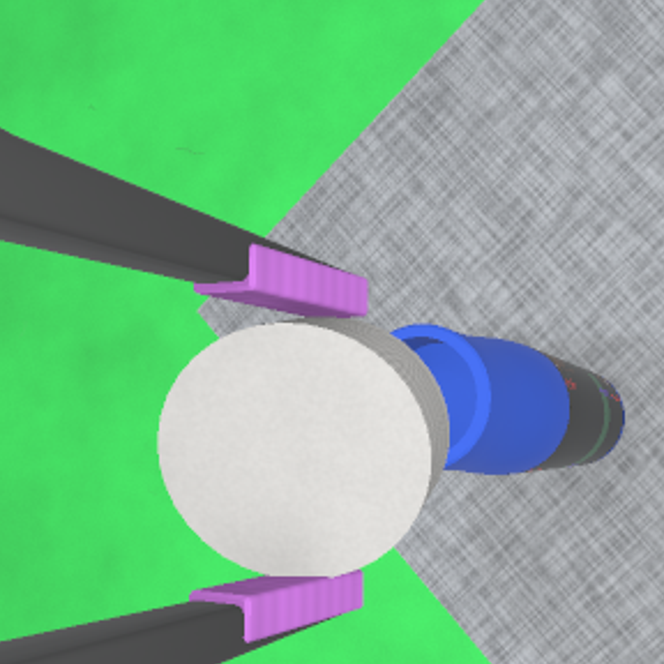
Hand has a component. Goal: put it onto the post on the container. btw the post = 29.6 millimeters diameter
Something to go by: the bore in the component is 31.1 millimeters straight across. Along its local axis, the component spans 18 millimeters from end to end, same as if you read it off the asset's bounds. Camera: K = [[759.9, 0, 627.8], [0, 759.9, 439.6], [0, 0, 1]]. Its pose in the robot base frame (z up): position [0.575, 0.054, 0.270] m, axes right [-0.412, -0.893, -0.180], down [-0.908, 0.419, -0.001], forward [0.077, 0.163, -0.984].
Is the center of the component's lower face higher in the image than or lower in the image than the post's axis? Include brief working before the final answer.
Leading end at [335, 429], post at [419, 397]
Gap along the axis ≈ 29.9 mm
Pushed straight on, it lands at [419, 431]
Its miss has a component of 34.2 px down in the image
Scale that way ≈ 5.04 px/mm
Offset = 34.2 / 5.04 = 6.8 mm
So: Lower

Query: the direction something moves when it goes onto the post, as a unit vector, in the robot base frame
[0.00, 0.00, -1.00]

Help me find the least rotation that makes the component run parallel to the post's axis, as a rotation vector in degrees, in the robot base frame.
[-8, 18, 0]

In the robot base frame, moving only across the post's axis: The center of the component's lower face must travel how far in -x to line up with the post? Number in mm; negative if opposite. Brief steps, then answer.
Move down in the image ≈ -6.8 mm, along [-0.87, 0.49, 0.00]
Move away from the camera ≈ 0.6 mm, along [0.49, 0.87, 0.00]
x: -6.8 × -0.87 + 0.6 × 0.49 = 6.2 mm
So: -6.2

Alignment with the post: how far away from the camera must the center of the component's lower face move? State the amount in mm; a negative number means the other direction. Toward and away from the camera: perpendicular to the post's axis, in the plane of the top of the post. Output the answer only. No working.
+0.6

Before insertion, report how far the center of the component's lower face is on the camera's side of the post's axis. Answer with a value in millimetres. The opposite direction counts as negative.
+0.6

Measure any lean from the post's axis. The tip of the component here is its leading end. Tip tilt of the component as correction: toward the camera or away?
As correction, the tip should be tilted 16° toward the camera.

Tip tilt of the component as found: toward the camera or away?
As found, the tip is tilted 16° away from the camera.

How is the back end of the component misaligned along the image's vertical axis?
Tilted down

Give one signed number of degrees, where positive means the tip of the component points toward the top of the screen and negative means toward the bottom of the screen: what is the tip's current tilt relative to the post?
11

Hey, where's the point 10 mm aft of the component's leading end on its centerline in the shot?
[315, 443]

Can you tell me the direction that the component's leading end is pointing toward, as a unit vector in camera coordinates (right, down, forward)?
[-0.08, -0.21, 0.97]

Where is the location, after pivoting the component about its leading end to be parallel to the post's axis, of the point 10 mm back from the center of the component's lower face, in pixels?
[297, 428]
